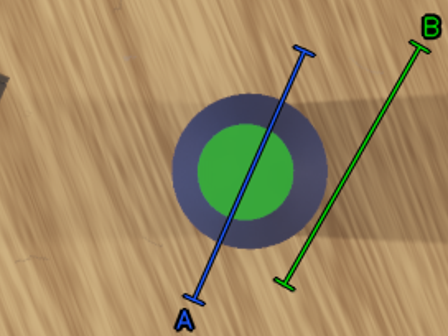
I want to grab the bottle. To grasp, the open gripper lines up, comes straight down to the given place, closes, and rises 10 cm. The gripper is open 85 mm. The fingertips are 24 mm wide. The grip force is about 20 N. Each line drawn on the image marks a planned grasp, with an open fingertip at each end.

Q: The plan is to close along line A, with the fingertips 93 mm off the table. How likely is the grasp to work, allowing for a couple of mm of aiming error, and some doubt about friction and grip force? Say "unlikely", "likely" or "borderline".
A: likely
